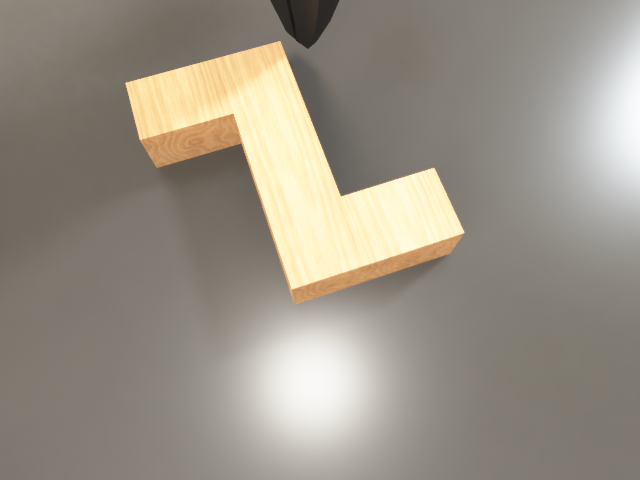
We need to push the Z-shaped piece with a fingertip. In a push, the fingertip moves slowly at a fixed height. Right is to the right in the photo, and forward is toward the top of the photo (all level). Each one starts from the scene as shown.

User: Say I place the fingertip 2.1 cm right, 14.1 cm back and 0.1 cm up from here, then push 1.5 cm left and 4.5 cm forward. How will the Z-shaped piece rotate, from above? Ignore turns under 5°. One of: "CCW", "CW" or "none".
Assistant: none

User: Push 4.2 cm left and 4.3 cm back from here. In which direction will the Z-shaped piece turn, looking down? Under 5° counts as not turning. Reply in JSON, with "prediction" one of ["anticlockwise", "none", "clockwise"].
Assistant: {"prediction": "anticlockwise"}

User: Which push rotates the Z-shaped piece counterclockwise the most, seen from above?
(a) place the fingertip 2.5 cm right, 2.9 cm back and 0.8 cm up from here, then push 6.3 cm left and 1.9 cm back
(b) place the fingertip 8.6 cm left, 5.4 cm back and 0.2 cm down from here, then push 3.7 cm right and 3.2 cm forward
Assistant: (a)

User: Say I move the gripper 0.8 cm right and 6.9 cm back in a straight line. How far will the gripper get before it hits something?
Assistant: About 1.9 cm

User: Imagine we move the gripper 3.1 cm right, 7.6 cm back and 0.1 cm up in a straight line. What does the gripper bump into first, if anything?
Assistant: The Z-shaped piece

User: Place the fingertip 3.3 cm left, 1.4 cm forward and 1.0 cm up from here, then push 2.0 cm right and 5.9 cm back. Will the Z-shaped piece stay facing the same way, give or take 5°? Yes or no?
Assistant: Yes

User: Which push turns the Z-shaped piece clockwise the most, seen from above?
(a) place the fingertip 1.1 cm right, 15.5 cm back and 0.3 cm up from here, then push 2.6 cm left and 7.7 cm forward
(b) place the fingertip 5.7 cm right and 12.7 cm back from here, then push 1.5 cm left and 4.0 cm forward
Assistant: (a)

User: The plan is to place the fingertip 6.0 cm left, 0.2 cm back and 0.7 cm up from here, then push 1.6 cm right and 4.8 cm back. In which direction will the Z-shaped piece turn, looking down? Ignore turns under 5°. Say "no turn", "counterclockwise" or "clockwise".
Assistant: counterclockwise

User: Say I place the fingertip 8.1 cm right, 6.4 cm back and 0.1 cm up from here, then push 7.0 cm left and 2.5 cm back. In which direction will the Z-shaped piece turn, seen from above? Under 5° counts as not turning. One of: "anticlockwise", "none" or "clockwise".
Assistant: clockwise

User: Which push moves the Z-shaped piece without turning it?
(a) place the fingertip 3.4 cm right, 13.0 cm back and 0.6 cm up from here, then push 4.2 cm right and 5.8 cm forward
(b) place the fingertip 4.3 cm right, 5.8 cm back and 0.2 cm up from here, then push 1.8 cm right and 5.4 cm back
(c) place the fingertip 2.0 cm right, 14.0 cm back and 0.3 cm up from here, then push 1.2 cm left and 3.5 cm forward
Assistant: (c)
